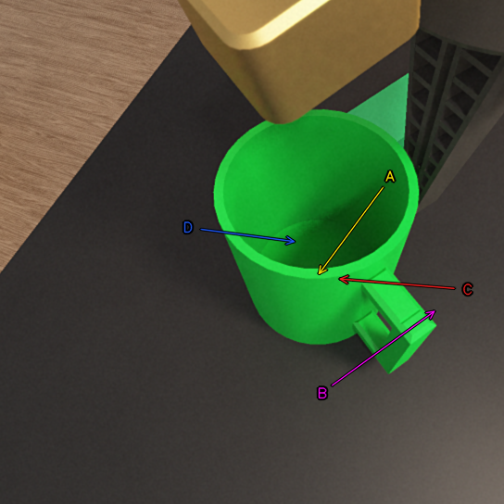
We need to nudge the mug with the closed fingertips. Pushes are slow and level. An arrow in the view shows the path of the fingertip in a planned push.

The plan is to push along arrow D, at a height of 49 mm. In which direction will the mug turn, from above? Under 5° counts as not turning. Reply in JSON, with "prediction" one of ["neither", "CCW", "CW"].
{"prediction": "neither"}

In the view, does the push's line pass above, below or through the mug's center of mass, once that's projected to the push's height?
Through it

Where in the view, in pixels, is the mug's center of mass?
(324, 254)

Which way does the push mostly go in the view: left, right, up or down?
right
